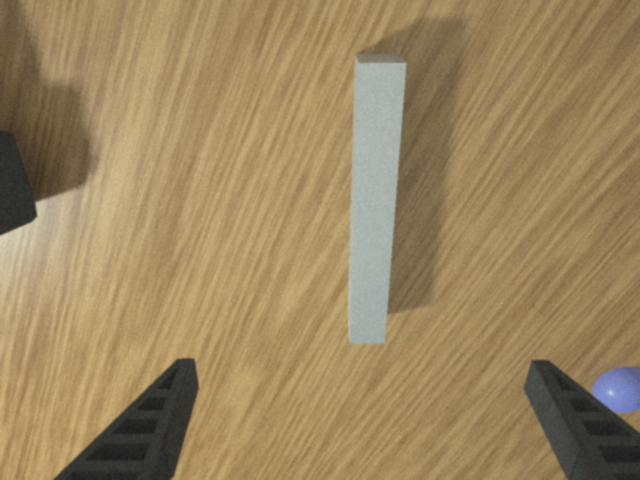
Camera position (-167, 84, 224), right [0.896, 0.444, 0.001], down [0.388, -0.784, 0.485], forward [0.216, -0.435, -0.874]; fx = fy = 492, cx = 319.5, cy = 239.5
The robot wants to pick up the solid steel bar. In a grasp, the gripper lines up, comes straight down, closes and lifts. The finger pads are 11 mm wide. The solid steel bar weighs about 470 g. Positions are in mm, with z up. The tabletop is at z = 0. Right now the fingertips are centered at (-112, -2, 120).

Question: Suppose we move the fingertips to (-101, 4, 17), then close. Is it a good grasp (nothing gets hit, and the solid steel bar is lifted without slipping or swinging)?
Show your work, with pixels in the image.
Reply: Open fingertips: (271, 213) and (471, 215)
Their height above the table: 17 mm
Way in: clear.
The fingers overlap it by 6 mm from their tips.
Width at the pads: 18 mm
Once gripped, the pads press on it head-on.
Weight: about 470 g
Center of mass: (371, 213), 2 mm horizontally from the middle of where it's gripped
The pads can hold that.
Answer: Yes.

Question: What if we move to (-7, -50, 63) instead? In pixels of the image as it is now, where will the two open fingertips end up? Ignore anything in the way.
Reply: (398, 425) and (596, 426)

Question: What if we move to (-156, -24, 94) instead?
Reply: (63, 317) and (347, 319)

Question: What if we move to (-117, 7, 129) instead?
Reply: (180, 368) and (542, 370)

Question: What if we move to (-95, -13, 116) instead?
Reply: (237, 404) and (542, 405)

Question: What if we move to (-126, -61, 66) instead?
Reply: (146, 362) and (365, 363)

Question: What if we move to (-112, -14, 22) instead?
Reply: (234, 238) and (433, 239)

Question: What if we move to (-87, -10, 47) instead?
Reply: (281, 283) and (498, 284)
